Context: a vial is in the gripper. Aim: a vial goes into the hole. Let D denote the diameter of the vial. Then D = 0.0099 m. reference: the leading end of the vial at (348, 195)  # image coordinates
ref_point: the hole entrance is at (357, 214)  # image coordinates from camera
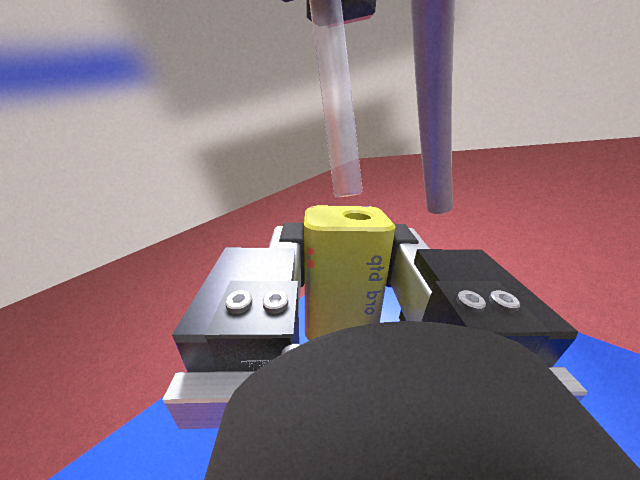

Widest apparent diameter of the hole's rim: 27 px
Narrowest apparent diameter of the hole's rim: 8 px
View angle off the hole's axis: 72°
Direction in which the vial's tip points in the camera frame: [0.13, 0.99, 0.10]
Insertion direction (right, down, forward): [-0.03, 0.92, 0.40]
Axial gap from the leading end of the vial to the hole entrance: 0.011 m
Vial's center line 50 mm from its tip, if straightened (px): (362, 4)
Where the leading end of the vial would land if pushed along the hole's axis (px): (346, 225)
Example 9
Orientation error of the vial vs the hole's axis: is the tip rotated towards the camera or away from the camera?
Towards
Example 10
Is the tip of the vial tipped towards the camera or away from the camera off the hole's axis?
Towards
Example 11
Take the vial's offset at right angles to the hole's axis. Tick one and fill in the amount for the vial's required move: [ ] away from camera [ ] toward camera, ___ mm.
Away from camera, 14 mm
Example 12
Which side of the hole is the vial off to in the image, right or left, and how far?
Left, 4 mm
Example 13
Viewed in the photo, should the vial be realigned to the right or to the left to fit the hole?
Right
